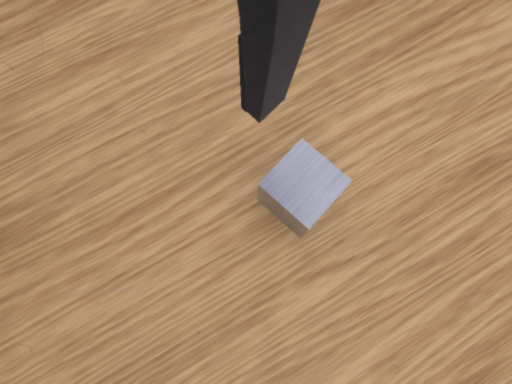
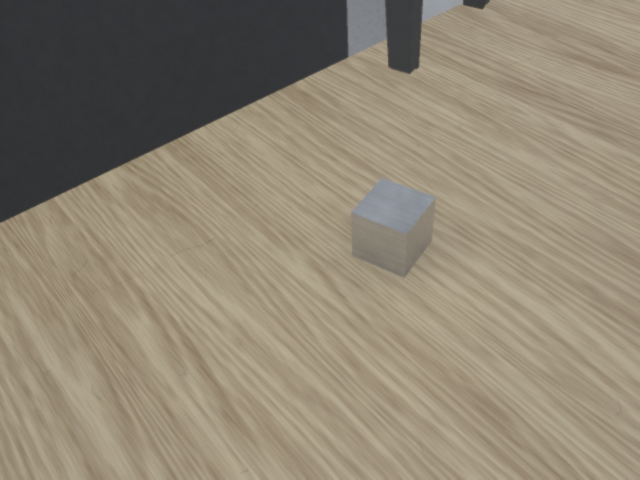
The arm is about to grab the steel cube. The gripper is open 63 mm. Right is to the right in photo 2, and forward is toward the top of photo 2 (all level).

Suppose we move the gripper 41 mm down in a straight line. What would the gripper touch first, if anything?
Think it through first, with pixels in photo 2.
Path of the gripper's tip: [442, 34] to [435, 110]
Height above the table: 87 mm to 47 mm
Nothing is in the way.
Answer: Nothing
